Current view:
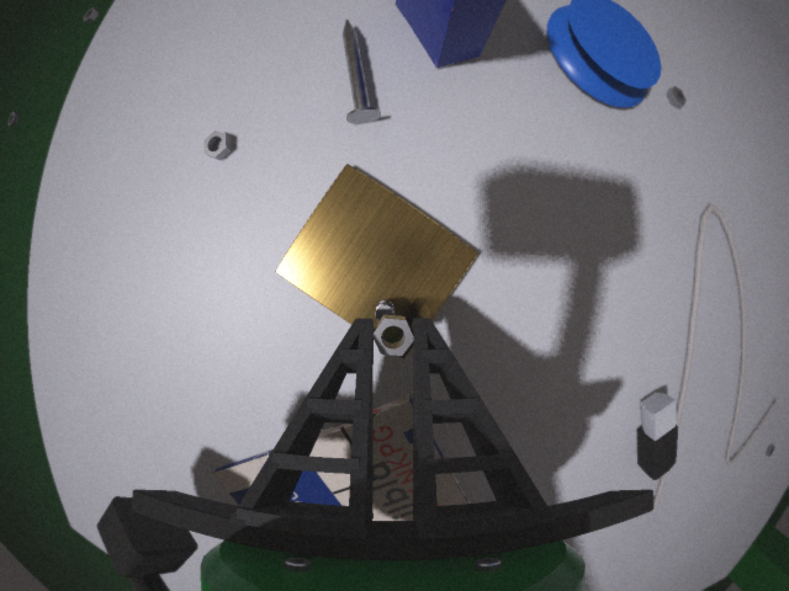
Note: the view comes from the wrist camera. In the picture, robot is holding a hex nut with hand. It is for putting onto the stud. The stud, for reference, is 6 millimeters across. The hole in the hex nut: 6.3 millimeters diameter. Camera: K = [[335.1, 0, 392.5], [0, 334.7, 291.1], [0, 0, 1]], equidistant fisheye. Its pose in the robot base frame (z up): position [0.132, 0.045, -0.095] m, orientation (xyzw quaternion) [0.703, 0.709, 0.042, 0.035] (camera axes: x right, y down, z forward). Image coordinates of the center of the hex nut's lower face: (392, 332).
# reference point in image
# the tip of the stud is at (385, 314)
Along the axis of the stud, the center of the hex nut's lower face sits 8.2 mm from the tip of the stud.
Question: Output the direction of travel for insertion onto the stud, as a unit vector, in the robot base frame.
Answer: [0.00, 0.00, -1.00]

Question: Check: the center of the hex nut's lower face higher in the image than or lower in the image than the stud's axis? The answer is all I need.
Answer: Lower

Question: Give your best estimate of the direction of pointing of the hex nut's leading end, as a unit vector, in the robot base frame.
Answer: [-0.03, -0.03, -1.00]

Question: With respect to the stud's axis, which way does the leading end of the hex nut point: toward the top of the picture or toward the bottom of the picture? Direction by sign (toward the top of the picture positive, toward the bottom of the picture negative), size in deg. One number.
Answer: +2

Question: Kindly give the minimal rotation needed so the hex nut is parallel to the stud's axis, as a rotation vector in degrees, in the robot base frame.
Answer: [2, -2, 0]

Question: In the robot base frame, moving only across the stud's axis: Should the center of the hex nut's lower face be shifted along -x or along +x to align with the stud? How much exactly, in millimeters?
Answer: -x, 3 mm

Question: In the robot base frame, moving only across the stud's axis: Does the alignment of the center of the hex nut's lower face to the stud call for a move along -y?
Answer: Yes

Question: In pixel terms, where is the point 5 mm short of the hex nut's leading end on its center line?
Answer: (393, 337)

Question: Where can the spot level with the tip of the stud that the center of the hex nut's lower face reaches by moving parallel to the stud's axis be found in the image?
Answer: (392, 326)

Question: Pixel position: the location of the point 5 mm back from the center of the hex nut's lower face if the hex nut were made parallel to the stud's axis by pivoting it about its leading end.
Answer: (392, 336)
